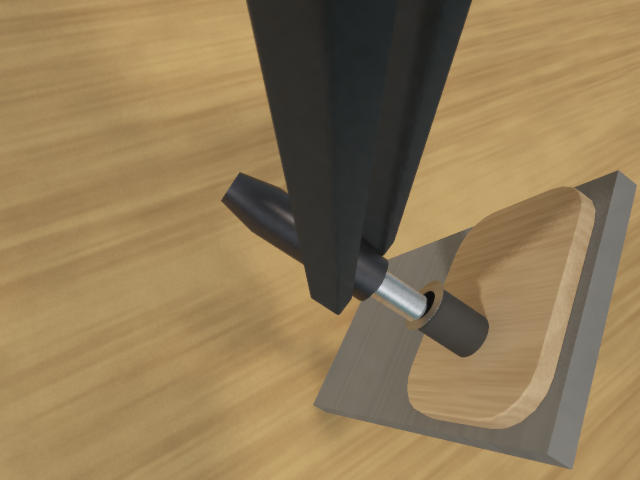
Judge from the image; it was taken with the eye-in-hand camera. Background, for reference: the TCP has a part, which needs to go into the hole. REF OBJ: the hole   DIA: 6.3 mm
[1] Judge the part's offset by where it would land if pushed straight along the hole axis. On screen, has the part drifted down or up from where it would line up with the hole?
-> Down
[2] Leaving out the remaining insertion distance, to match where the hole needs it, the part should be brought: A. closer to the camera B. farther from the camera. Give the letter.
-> B
